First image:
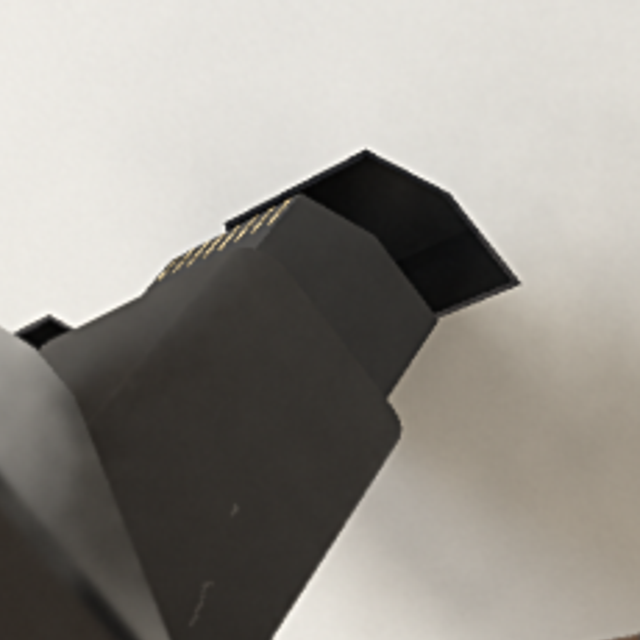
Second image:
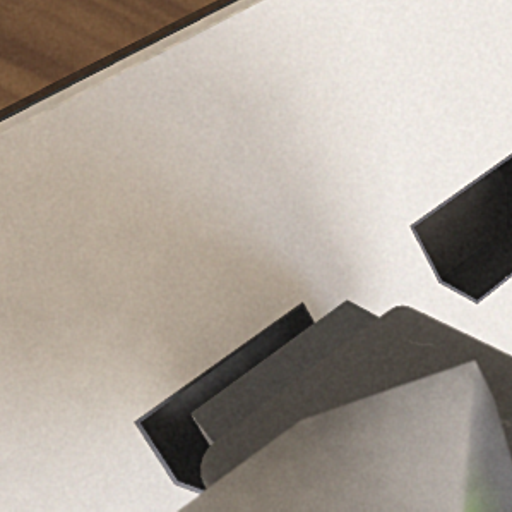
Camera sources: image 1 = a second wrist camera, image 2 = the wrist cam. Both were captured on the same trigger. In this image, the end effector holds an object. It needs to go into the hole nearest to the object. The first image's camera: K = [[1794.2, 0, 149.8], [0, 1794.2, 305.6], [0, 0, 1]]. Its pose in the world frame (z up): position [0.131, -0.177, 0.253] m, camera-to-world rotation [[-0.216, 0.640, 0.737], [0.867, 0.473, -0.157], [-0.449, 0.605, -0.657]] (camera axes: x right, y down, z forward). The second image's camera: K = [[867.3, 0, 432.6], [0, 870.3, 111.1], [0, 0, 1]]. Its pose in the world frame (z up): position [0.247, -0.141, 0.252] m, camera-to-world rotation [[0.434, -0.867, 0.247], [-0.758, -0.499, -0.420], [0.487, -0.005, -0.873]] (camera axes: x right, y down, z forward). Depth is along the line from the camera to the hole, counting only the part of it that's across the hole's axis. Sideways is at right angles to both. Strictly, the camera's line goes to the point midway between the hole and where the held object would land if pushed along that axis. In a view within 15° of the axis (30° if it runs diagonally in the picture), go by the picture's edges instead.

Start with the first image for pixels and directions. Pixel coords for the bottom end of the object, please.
(287,293)
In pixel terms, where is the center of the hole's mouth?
(351,259)
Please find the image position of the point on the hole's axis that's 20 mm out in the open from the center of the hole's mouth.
(249,419)
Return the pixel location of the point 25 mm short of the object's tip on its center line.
(137,487)
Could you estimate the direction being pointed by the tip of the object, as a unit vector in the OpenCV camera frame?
[0.48, -0.56, 0.67]
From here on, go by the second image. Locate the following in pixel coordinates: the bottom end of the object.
(298,399)
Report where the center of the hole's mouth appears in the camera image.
(253,409)
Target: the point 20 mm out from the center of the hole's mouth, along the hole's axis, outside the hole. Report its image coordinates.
(312,466)
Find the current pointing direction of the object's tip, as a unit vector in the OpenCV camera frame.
[-0.51, -0.04, 0.86]
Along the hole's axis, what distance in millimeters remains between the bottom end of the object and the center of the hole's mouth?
3 mm
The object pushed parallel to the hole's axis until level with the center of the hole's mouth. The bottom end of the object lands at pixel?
(288,391)
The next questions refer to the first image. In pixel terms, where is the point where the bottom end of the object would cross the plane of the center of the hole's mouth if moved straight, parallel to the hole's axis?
(303,269)
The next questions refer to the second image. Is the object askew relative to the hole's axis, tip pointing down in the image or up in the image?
up
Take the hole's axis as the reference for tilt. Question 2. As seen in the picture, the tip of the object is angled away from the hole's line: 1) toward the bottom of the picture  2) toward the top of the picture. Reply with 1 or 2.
2
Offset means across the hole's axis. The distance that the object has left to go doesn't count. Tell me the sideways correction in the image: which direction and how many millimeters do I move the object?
Left, 5 mm
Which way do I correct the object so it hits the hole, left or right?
left
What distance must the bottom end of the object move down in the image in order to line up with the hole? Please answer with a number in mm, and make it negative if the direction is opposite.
1
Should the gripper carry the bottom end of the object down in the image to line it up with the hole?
yes
